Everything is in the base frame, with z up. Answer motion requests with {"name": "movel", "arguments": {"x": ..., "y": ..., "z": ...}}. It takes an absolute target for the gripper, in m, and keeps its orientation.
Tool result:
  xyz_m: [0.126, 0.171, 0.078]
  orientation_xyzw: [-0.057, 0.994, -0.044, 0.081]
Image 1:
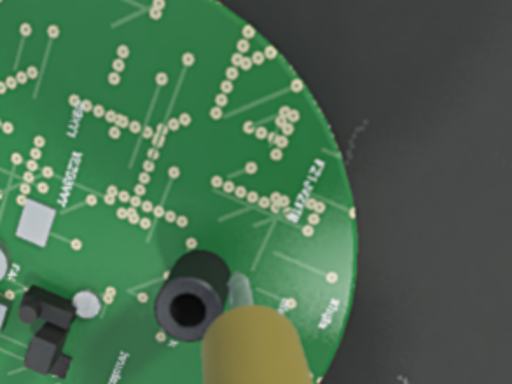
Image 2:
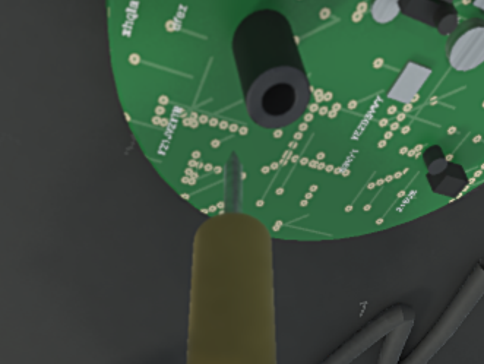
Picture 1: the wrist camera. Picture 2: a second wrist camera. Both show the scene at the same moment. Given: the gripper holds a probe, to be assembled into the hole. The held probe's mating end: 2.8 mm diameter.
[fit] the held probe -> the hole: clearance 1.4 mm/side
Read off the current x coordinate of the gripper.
0.126
